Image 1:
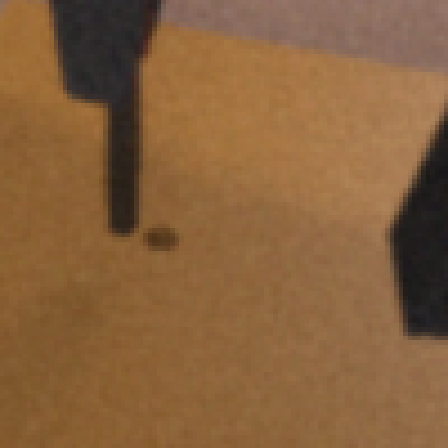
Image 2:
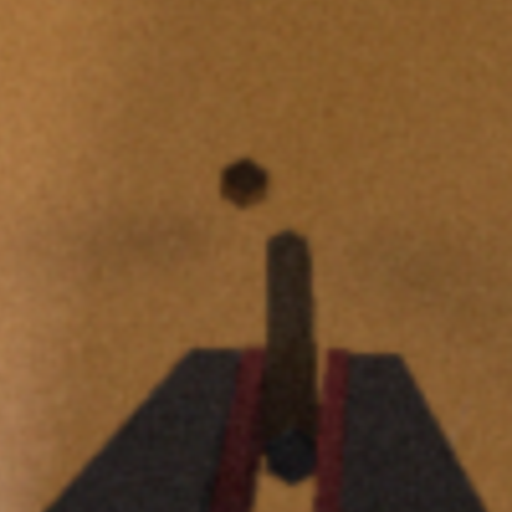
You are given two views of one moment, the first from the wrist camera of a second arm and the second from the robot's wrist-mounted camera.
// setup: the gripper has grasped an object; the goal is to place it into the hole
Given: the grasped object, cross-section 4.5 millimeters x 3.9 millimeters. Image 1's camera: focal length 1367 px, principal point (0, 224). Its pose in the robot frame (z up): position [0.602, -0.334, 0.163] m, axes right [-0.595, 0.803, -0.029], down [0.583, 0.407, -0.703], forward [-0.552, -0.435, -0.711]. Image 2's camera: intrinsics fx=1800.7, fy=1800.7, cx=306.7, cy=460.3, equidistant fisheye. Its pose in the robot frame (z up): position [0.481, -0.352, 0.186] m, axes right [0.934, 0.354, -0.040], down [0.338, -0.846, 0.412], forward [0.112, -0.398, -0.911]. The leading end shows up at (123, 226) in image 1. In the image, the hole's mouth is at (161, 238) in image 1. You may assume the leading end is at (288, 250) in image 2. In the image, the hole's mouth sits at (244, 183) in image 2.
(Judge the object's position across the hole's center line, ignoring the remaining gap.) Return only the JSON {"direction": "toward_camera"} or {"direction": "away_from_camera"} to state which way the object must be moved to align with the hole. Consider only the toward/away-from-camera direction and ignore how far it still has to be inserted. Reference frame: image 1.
{"direction": "away_from_camera"}
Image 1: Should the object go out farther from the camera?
Yes
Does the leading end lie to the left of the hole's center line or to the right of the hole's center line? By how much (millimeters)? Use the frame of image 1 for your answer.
Left, 5.3 mm
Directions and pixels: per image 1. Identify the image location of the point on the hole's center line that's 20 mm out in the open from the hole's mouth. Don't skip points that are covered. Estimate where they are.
(170, 129)
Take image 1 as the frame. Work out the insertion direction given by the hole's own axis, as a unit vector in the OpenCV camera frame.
[0.03, 0.70, 0.71]
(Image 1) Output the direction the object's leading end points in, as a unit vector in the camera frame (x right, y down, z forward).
[0.07, 0.67, 0.74]
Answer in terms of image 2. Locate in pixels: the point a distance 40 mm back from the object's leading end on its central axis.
(292, 441)
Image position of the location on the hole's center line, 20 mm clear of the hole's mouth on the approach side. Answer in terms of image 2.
(226, 249)
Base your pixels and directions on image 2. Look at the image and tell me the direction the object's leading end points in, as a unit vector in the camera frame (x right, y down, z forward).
[-0.02, -0.44, 0.90]
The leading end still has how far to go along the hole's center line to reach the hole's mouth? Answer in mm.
5.4 mm
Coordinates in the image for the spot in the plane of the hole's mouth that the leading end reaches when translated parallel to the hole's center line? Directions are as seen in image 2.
(291, 232)
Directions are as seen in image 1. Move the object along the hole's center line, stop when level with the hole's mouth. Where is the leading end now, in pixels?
(121, 254)
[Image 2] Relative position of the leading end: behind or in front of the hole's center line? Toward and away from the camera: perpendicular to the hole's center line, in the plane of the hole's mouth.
Behind
